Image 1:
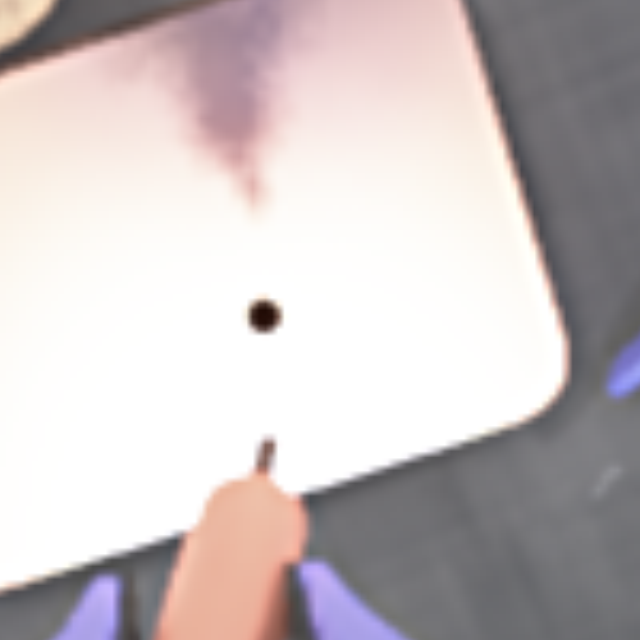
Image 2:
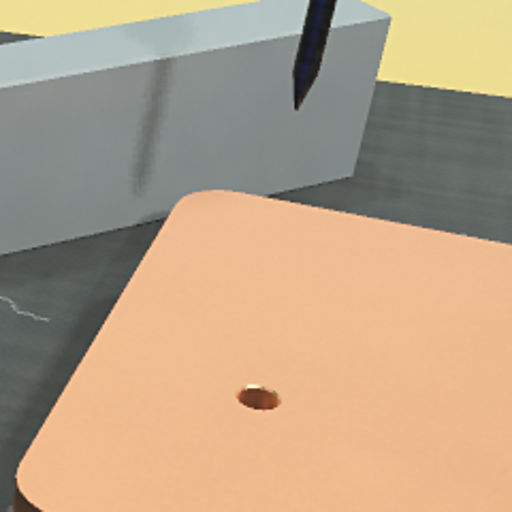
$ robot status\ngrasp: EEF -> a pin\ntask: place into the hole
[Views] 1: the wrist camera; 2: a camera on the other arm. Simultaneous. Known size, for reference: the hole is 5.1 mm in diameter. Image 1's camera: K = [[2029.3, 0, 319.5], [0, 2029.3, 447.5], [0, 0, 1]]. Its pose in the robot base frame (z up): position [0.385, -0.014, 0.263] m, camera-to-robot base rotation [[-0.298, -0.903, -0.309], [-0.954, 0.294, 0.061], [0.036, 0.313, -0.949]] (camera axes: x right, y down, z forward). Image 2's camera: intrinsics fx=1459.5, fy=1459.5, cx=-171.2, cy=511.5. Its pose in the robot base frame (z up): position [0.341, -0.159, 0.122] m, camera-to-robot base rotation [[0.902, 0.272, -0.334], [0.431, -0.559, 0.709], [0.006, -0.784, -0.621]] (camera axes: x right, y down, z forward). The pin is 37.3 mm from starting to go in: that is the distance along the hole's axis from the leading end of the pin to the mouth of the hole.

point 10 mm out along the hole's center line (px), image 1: (265, 338)

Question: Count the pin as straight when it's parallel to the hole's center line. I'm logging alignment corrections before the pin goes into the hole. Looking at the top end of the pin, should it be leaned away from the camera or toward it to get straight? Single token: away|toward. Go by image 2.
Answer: toward

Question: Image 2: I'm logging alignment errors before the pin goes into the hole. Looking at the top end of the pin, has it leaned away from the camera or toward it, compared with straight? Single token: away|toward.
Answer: away
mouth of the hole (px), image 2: (258, 397)
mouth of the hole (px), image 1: (264, 316)
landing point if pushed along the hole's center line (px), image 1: (267, 340)
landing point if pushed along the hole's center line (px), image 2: (236, 389)
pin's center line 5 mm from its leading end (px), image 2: (307, 65)

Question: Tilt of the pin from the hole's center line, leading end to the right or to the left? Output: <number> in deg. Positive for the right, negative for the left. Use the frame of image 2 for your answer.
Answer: -2

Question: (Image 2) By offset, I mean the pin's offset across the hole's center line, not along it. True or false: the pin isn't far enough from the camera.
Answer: False

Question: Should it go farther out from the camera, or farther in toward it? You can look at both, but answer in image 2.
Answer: Farther in toward the camera, 0.9 mm.
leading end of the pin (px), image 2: (296, 109)
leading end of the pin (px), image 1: (271, 432)
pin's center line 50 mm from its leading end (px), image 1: (227, 618)
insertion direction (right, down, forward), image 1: [-0.04, -0.31, 0.95]
